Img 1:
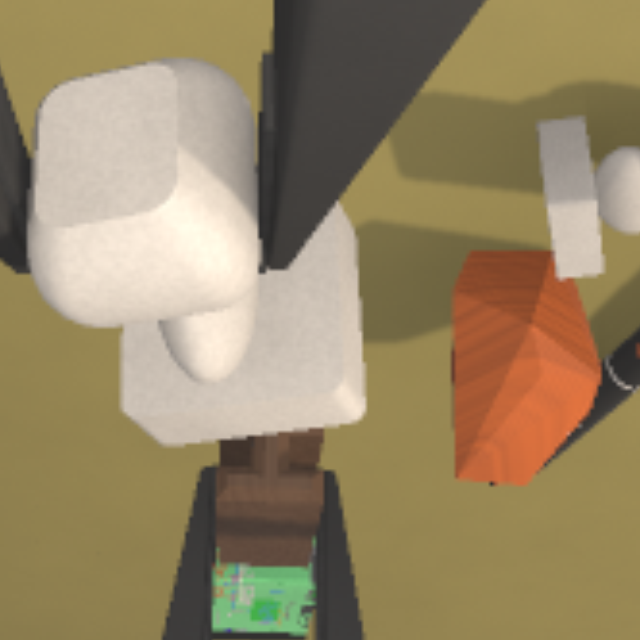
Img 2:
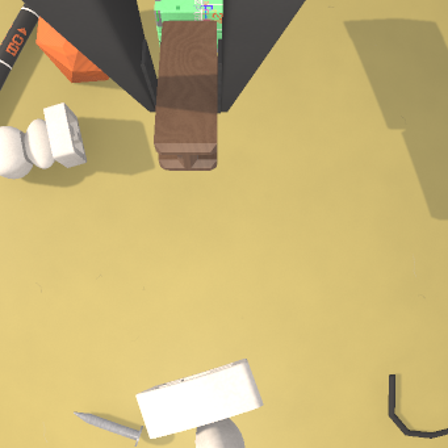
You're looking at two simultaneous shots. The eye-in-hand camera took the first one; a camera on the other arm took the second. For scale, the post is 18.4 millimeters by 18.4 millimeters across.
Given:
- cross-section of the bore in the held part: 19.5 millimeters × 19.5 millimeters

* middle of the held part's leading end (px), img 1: [256, 334]
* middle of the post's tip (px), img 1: [271, 447]
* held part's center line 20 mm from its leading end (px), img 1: [204, 268]
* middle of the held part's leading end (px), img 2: [195, 375]
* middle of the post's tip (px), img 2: [186, 161]
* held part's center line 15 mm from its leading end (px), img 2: [214, 428]
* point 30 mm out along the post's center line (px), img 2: [184, 259]
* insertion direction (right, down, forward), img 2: [0.00, -0.90, 0.44]
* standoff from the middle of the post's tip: 62.2 mm
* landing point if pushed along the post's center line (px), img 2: [198, 153]
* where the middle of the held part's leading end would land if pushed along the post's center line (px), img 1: [248, 482]
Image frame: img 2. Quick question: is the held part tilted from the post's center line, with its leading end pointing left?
yes
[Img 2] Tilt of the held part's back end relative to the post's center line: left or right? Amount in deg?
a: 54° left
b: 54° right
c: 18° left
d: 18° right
d
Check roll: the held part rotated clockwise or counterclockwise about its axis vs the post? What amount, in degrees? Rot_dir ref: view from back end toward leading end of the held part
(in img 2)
3° counterclockwise
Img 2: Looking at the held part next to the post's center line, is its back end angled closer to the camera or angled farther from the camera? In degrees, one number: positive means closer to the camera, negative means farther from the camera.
+2
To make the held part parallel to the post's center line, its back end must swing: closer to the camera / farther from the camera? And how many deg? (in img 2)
2° farther
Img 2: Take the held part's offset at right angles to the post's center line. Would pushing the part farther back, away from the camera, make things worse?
No
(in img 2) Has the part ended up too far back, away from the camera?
No
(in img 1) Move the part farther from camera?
Yes
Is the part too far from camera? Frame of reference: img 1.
No
